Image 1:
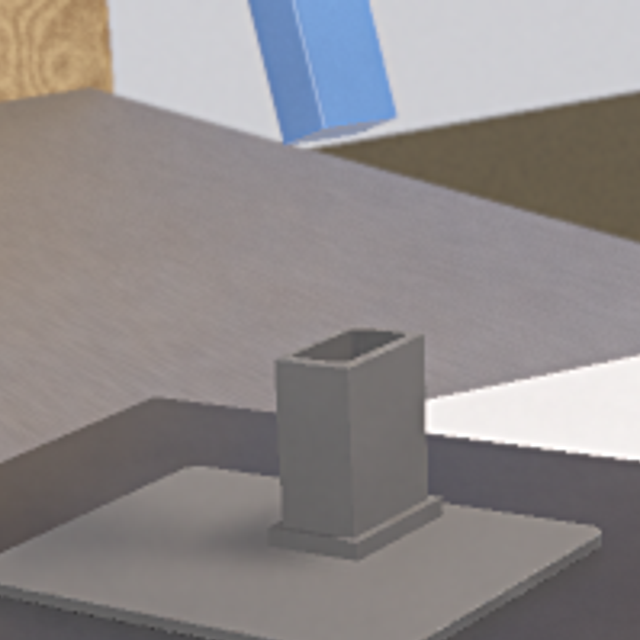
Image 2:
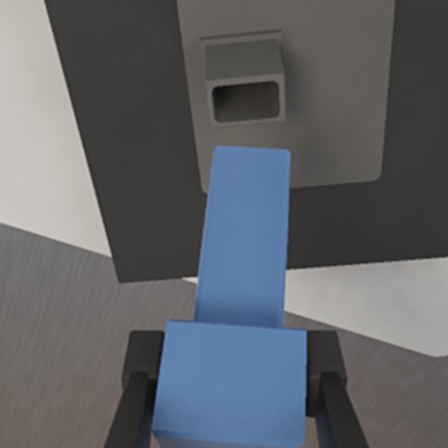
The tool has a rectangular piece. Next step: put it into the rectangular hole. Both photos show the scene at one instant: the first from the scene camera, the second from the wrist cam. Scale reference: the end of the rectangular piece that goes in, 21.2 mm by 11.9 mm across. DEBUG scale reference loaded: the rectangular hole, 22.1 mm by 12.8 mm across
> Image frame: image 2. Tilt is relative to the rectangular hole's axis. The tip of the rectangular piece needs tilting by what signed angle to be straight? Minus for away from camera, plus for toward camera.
-19°

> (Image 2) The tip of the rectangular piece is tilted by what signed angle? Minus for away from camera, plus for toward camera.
+19°

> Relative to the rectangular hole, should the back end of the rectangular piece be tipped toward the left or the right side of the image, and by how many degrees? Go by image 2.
Toward the right side, 7 degrees

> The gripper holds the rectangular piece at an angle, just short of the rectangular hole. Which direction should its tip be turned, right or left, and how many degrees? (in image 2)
Left, 7 degrees

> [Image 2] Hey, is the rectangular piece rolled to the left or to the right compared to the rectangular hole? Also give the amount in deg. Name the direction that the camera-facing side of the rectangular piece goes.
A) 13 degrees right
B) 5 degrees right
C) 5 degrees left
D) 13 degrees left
B

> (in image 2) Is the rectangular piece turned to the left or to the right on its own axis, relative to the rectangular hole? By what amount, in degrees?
right, 5 degrees
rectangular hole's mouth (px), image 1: [349, 345]
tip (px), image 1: [340, 131]
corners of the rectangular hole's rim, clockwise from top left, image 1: [288, 356], [353, 328], [410, 333], [344, 363]
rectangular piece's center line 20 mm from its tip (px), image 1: [314, 24]
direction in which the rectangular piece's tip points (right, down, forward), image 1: [0.26, 0.96, 0.07]
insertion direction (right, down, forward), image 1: [0.11, 0.91, 0.39]
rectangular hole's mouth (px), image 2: [246, 102]
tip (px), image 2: [251, 162]
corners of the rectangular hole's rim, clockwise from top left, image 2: [210, 86], [278, 80], [280, 117], [214, 123]
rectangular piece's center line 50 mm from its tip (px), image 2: [238, 321]
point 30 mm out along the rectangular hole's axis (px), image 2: [249, 144]
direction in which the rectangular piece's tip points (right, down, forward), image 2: [0.08, -0.87, 0.49]
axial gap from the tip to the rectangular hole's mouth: 40.4 mm
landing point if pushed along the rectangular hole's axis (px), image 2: [246, 102]
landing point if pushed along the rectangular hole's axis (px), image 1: [349, 345]
